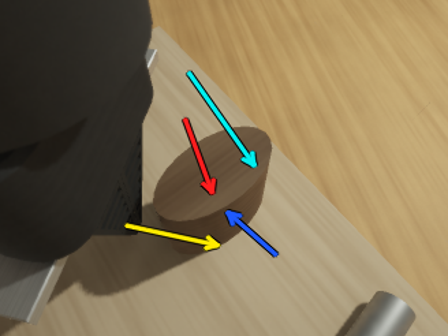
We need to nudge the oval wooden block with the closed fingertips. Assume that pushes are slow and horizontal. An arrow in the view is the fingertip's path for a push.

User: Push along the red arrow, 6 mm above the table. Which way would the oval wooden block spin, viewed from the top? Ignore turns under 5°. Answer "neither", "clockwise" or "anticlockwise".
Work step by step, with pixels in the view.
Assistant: The push goes from (185, 119) to (212, 192).
In the view, it goes mostly down.
The center of mass is at (216, 193). Projected to the push's height, it's at (217, 206).
The push's line passes through the center of mass.
Pushing down, through the center of mass, slides it with almost no turn.
Answer: neither
